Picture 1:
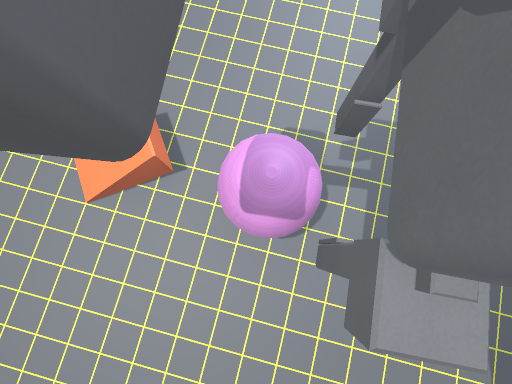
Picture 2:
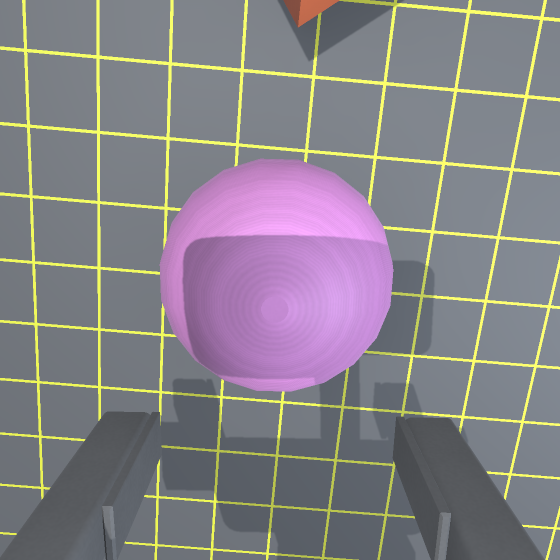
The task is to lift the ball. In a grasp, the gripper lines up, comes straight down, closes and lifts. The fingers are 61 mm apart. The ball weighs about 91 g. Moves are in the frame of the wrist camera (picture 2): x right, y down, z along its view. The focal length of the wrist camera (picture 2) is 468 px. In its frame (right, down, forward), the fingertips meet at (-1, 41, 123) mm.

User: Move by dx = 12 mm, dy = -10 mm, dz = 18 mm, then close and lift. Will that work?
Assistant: No
